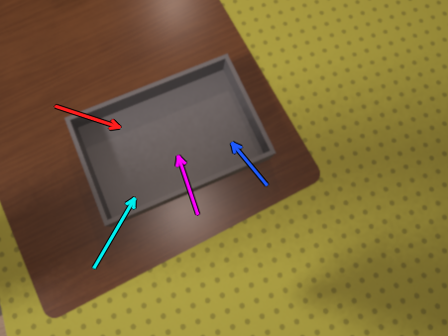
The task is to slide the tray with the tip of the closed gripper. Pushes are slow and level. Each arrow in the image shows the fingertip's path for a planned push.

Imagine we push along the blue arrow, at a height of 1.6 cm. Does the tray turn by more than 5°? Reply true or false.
true
